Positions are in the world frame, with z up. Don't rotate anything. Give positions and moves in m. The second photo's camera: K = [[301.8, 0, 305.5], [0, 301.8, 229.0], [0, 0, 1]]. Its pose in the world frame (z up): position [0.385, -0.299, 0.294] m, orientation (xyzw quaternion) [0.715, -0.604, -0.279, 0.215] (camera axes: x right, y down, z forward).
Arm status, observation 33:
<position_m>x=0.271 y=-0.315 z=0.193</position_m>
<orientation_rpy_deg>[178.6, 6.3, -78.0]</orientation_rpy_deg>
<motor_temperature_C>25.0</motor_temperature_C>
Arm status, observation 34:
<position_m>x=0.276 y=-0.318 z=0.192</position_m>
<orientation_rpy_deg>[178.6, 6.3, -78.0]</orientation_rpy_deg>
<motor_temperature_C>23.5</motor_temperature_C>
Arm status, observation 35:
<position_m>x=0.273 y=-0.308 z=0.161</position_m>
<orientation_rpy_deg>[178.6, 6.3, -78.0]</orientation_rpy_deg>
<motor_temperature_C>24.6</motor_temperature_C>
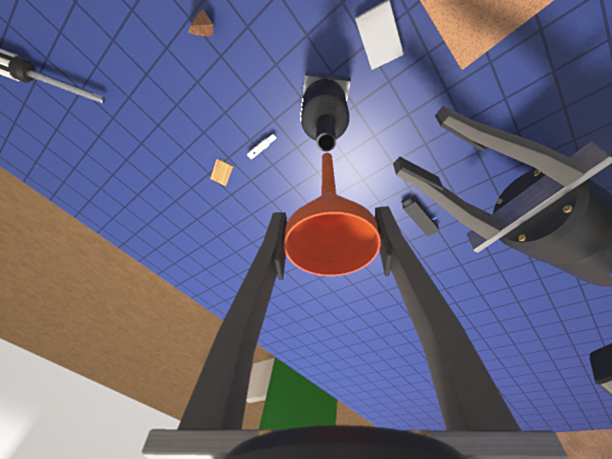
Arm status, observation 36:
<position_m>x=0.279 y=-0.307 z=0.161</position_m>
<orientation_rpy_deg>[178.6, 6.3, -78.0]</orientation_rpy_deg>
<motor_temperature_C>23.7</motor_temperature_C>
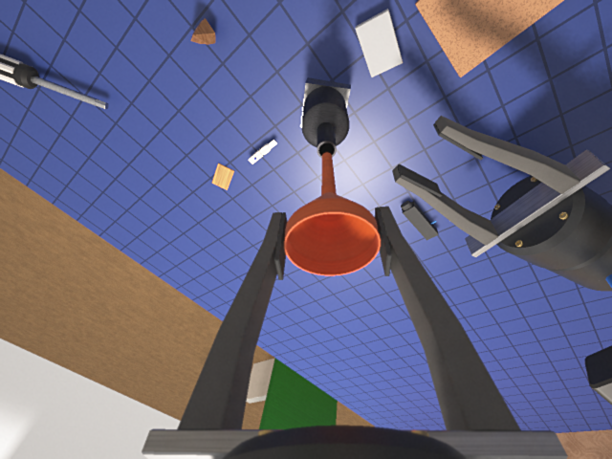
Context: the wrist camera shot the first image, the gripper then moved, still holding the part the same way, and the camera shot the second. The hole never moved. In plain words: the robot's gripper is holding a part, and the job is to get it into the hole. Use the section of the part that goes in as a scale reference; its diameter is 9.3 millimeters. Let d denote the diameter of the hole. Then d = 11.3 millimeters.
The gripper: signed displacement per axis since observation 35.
x=0.006 y=0.001 z=0.000
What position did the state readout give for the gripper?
x=0.279 y=-0.307 z=0.161
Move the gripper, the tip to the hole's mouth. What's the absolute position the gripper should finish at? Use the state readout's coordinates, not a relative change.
x=0.283 y=-0.306 z=0.159
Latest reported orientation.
[178.6, 6.3, -78.0]
